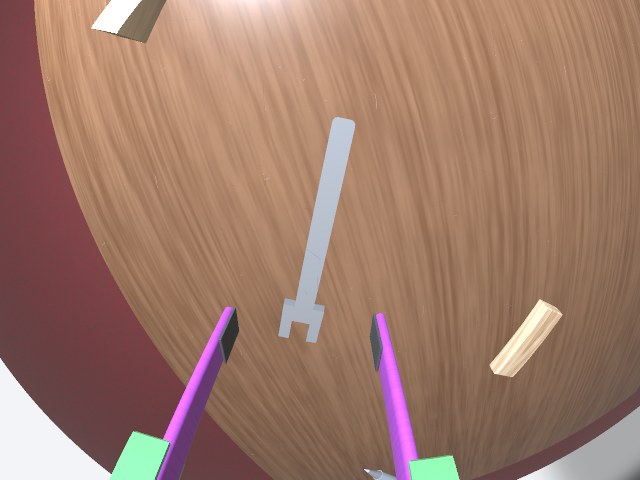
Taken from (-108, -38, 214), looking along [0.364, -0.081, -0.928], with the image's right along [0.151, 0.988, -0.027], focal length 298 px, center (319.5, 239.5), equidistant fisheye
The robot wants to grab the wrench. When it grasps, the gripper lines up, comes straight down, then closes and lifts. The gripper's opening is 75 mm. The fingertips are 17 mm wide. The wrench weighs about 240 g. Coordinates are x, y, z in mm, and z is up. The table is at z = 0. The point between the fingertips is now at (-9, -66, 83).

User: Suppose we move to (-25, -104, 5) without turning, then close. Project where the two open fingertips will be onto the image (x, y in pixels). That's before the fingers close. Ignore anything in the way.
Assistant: (215, 247) and (307, 250)

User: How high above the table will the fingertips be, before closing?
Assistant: 5 mm

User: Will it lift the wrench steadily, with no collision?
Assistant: No

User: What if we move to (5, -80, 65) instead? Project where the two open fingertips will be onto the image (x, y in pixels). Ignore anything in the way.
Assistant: (231, 321) and (347, 328)

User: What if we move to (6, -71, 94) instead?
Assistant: (233, 351) and (367, 358)
